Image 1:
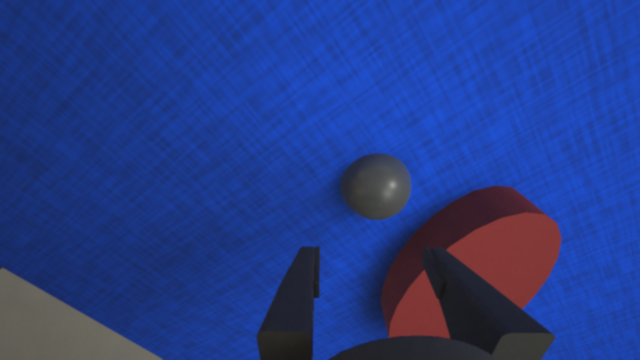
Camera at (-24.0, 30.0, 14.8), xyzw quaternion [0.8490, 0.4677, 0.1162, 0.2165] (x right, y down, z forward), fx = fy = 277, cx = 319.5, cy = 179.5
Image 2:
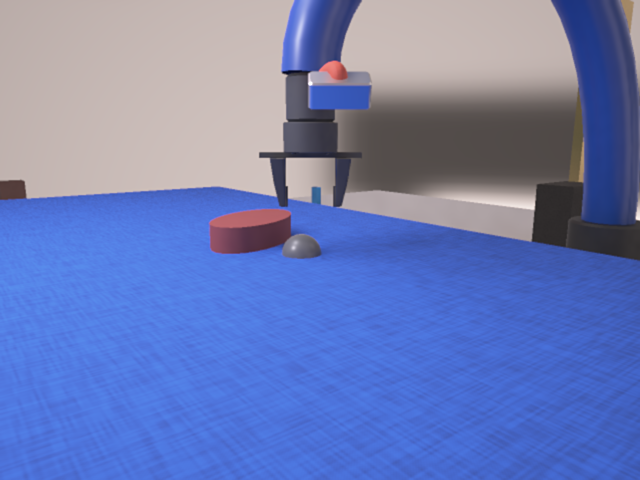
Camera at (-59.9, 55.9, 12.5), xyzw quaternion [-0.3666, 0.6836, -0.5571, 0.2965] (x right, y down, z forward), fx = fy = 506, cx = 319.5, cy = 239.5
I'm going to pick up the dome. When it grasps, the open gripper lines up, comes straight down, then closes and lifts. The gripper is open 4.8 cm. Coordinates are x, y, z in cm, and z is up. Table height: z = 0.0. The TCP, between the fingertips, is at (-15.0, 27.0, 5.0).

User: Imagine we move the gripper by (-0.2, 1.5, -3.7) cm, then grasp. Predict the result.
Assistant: It slips out of the fingers as they lift.

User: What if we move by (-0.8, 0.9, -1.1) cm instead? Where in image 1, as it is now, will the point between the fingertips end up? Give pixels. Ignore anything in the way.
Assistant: (377, 219)

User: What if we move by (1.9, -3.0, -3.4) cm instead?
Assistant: (333, 253)
